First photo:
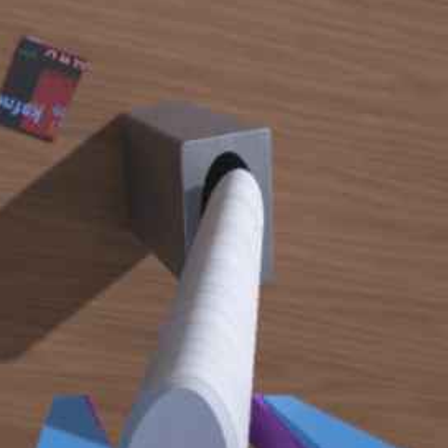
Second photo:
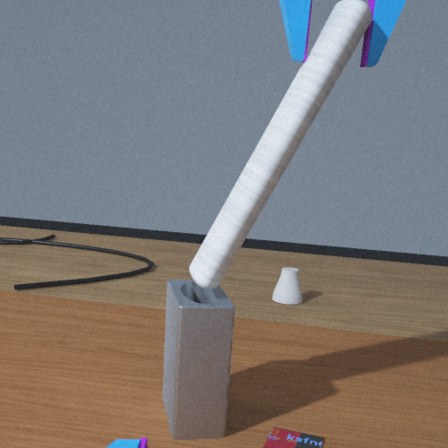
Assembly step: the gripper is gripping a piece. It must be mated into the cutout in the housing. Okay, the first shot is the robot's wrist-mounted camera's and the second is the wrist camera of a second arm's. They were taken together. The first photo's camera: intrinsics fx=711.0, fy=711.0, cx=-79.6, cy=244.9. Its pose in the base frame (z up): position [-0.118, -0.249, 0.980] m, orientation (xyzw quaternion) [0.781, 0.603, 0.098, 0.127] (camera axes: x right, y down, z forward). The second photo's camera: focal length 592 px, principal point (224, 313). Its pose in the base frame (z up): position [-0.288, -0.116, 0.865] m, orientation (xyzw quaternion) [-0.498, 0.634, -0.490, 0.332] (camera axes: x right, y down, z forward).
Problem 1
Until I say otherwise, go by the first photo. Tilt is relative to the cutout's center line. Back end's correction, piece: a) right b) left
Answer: a
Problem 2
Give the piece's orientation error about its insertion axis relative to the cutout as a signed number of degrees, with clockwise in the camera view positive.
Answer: 10°
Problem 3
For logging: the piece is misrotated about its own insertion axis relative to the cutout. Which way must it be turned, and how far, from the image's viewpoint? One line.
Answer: counterclockwise 10 degrees
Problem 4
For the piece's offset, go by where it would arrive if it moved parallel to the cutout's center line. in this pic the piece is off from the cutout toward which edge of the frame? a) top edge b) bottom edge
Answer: b
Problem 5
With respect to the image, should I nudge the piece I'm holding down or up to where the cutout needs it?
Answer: up
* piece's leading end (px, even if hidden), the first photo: (231, 232)
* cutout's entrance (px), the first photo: (228, 214)
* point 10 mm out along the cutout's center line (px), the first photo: (244, 225)
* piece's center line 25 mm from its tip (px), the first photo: (225, 260)
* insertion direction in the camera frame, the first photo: [0.00, -0.32, 0.95]
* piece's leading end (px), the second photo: (202, 277)
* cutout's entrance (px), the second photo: (199, 292)
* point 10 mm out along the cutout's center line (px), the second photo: (200, 270)
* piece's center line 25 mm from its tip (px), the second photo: (230, 228)
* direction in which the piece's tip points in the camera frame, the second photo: [-0.49, 0.83, 0.25]
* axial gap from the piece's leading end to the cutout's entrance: 5.8 mm
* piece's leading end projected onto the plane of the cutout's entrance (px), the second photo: (201, 290)
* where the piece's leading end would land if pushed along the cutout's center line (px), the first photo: (222, 226)
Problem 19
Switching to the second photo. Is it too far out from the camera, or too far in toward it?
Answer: Too far out from the camera, 3.3 mm.
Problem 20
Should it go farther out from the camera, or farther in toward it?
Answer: Farther in toward the camera, 3.3 mm.
